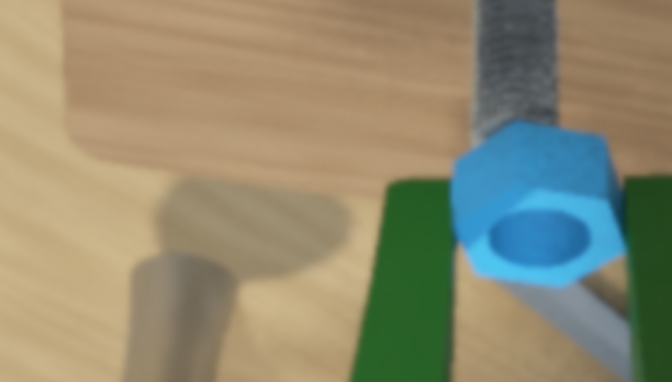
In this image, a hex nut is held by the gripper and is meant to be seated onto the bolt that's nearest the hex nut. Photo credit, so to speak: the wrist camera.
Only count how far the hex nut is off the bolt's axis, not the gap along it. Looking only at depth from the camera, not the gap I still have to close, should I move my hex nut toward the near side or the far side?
Toward the far side.
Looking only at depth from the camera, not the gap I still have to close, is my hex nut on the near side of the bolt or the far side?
It's on the near side.
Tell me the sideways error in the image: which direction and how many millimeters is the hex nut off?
Right, 2 mm
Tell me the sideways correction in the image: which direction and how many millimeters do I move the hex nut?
Left, 2 mm
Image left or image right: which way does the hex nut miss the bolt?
Image right
